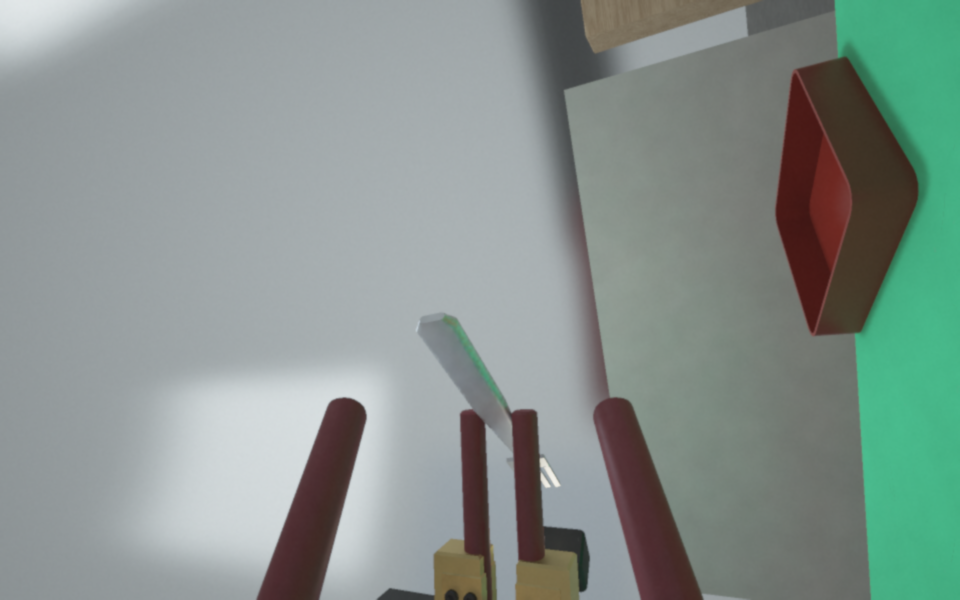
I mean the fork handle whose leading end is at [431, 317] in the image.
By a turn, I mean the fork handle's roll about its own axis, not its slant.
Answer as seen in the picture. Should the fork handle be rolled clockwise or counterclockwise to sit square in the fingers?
Clockwise

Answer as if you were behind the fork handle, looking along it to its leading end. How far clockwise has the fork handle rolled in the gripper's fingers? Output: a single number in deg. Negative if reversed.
8.5

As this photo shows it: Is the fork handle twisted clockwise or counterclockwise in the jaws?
Counterclockwise
